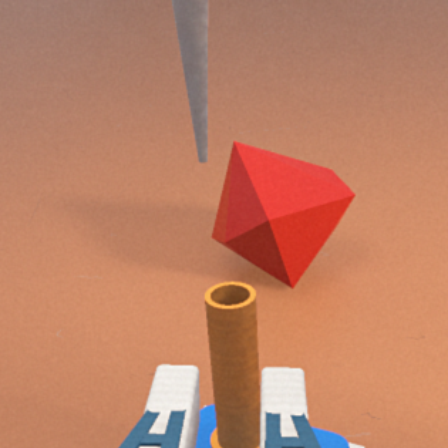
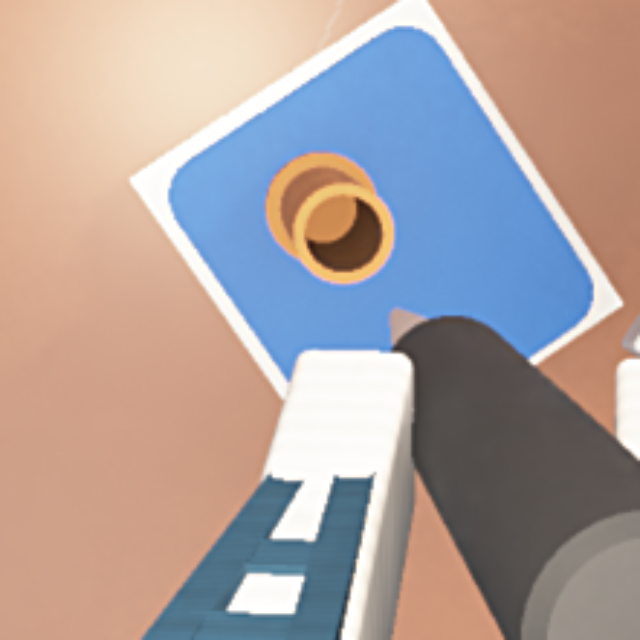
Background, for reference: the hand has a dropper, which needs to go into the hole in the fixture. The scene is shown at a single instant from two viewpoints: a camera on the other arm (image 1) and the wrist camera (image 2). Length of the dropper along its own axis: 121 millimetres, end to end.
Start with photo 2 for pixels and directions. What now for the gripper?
Shift the dropper 3 mm to the left and 6 mm toward the top of the picture. Then push it straight in.
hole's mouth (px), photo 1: (230, 294)
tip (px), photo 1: (203, 161)
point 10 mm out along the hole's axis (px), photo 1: (227, 257)
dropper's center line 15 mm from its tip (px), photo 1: (196, 85)
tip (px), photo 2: (397, 316)
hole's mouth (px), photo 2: (344, 233)
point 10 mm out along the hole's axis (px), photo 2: (349, 240)
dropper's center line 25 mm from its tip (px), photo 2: (423, 349)
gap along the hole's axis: 36 mm
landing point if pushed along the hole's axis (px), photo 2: (370, 282)
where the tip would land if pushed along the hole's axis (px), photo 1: (215, 308)
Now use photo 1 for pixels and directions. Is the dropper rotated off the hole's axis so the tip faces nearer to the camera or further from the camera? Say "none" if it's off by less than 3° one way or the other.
none
